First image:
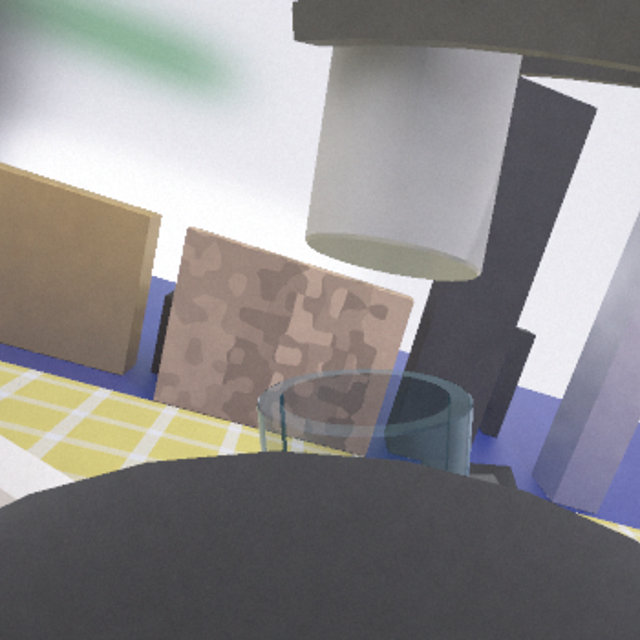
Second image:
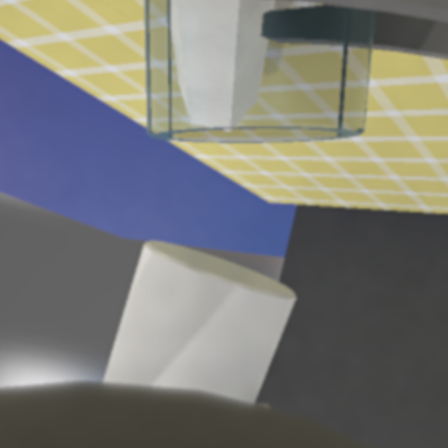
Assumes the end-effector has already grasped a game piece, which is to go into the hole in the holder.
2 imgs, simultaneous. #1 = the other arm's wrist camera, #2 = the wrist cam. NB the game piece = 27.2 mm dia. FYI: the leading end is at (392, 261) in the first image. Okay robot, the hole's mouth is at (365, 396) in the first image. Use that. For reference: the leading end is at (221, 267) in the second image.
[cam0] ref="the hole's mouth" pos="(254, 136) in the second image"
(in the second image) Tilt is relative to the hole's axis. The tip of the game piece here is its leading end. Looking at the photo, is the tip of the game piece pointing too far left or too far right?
It's pointing too far right.

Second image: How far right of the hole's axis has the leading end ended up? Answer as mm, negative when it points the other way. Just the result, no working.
-5

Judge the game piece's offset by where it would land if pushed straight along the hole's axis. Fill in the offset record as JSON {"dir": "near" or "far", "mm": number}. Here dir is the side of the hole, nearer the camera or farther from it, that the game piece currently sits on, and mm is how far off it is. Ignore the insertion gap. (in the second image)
{"dir": "near", "mm": 2}

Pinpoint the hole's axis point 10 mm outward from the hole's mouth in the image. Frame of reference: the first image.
(365, 334)

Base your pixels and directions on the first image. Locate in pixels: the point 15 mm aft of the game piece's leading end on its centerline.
(410, 158)

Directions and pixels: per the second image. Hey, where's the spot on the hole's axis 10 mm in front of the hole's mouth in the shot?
(252, 201)

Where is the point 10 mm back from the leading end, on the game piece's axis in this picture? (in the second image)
(202, 322)

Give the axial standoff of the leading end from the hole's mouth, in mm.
20

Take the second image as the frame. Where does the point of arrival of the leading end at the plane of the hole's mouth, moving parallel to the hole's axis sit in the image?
(223, 135)

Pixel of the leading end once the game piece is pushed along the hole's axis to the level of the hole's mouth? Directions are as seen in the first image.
(391, 390)
